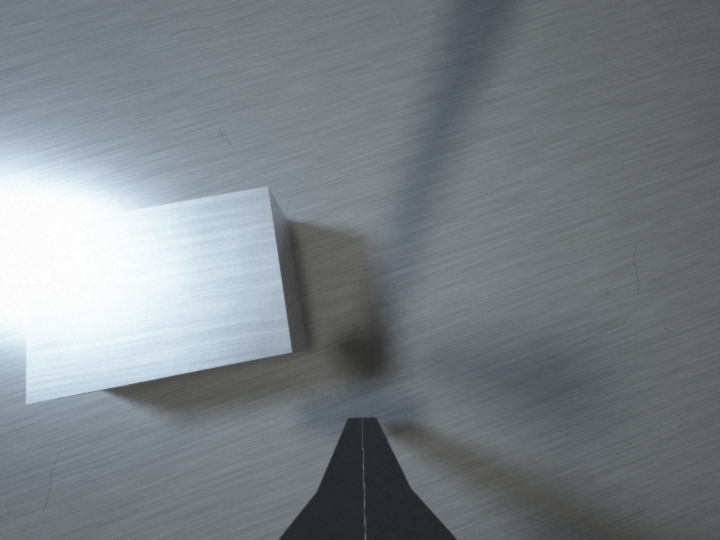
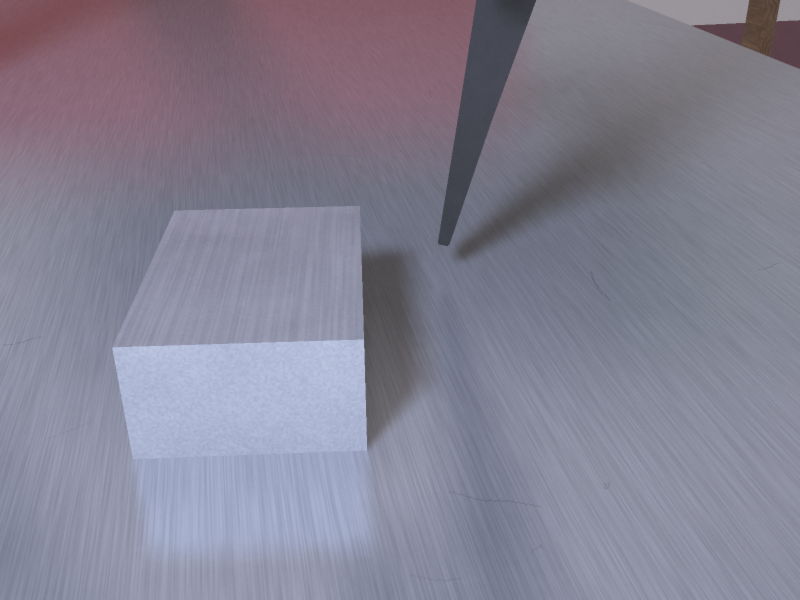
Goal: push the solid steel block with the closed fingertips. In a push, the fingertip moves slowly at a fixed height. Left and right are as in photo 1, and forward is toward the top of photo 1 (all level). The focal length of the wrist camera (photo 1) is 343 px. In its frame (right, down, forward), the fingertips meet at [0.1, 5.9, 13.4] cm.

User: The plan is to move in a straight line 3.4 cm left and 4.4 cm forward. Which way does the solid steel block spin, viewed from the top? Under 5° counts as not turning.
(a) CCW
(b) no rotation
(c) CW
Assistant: a

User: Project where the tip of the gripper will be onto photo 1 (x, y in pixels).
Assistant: [280, 309]

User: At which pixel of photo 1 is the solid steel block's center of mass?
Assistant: [180, 294]

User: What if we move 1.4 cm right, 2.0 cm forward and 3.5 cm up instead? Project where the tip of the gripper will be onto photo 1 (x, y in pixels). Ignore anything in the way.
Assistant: [408, 377]

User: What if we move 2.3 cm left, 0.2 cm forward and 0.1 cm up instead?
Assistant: [303, 417]

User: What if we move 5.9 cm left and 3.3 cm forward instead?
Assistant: [218, 335]

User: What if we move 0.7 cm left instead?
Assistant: [344, 421]
